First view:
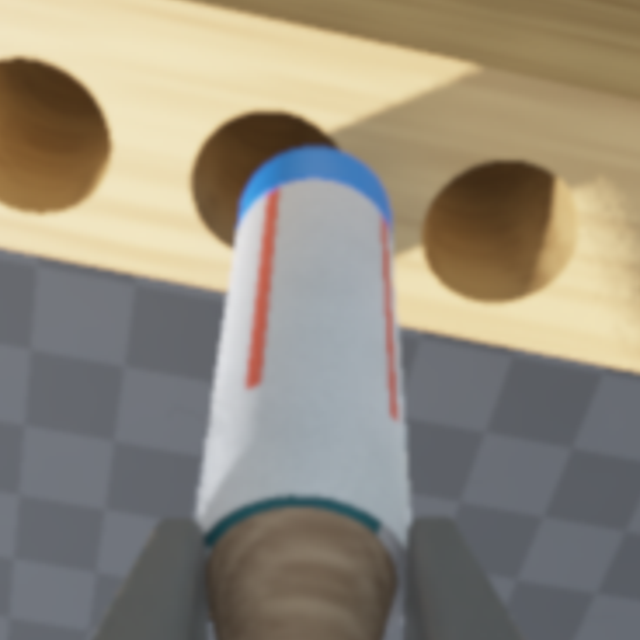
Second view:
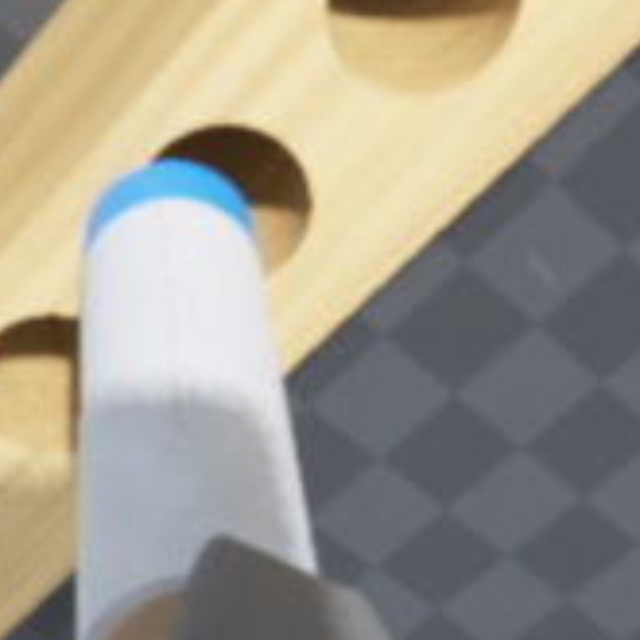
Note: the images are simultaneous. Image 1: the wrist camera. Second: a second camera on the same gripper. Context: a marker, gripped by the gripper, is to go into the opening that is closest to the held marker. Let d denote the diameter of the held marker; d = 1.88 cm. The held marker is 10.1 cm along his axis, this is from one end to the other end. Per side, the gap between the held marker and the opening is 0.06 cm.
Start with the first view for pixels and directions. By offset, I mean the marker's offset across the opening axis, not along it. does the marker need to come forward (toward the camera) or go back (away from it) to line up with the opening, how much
forward, 3.3 mm
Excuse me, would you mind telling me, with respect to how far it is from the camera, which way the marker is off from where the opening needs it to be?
Too far from the camera
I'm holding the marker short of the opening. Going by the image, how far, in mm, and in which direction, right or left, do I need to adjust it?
5.9 mm, left
